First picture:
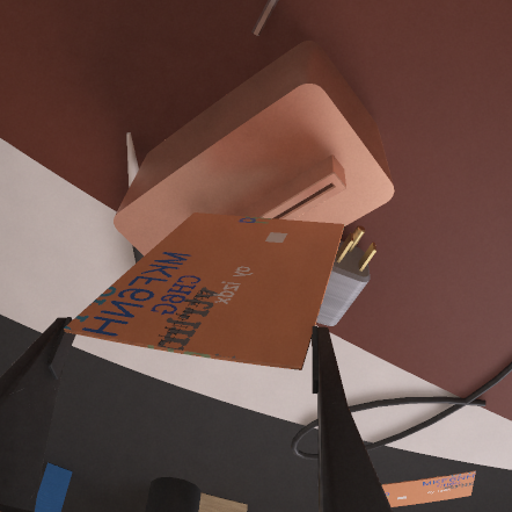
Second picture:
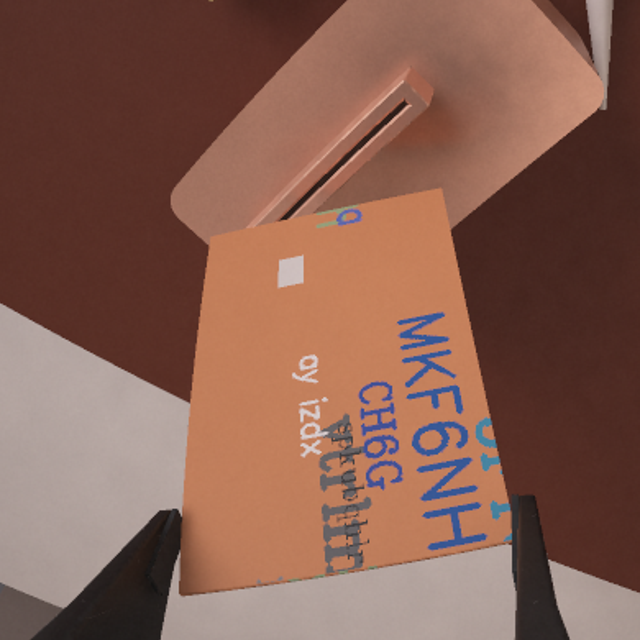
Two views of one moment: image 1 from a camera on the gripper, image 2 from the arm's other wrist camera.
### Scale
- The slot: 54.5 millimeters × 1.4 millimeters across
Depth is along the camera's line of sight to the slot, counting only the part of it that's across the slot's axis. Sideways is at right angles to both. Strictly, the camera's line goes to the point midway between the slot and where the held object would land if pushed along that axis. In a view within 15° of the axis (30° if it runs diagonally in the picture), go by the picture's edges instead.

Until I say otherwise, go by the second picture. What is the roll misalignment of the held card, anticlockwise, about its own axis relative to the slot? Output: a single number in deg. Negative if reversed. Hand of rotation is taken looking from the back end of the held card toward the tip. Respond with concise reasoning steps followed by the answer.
Across its tip, its midline runs from (217, 236) to (435, 190)
Matched to the slot, that would run from (255, 277) to (403, 139)
So it's rolled about 35° clockwise
Answer: -35

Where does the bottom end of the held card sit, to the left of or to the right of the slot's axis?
right

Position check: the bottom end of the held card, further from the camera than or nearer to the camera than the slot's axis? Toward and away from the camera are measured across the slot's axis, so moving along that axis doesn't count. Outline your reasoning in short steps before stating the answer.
The second picture: tip at (323, 212), slot at (321, 182)
The first picture: tip at (267, 219), slot at (270, 222)
Let g be the gap along the axis, d the offset away from the second picture's camera, and s the offset to the right in the second picture
s ≈ 3.8 mm
In the second picture it looks 5.6 mm out along the axis: 0.43 g + 0.9 d - 0.02 s = 5.6
In the first picture it looks -1.0 mm out along the axis: 0.58 g - 0.69 d - 0.43 s = -1.0
Solving: g = 5.5 mm, d = 3.7 mm
Answer: further

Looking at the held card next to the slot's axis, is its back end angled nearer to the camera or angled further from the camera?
further

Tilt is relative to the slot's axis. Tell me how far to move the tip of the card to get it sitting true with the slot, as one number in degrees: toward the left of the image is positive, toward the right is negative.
-17°

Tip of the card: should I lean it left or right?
Right.
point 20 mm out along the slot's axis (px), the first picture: (266, 257)
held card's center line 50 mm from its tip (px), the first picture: (223, 279)
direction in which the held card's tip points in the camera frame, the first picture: [0.16, -0.26, 0.95]
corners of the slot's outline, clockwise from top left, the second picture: (250, 249), (400, 103), (405, 108), (254, 253)
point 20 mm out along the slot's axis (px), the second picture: (300, 218)
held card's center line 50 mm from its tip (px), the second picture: (329, 388)
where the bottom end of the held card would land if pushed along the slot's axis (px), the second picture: (328, 202)
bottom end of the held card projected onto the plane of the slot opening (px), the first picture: (268, 210)

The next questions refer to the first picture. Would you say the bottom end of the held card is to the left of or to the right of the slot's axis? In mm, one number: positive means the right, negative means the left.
-1.2

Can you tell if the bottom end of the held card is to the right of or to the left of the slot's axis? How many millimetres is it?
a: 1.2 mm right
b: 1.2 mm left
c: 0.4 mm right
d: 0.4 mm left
b
